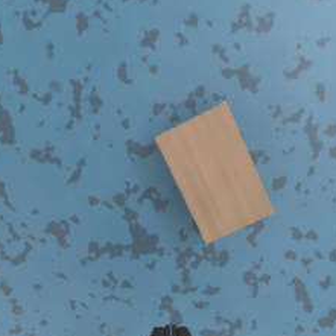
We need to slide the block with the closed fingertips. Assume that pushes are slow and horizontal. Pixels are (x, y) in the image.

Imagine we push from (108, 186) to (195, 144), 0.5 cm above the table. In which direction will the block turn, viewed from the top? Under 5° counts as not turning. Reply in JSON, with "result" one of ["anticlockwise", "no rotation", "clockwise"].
{"result": "clockwise"}
